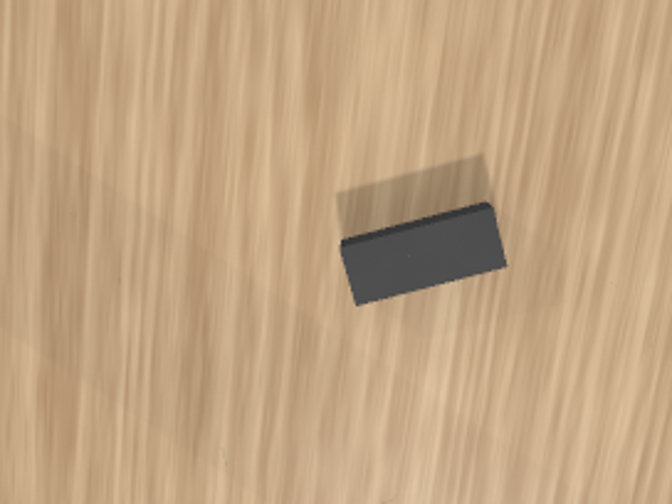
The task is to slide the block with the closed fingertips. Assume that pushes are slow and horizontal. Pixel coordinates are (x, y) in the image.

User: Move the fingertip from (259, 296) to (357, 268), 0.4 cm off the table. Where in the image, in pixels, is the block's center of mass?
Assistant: (422, 252)

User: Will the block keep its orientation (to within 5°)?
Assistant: Yes
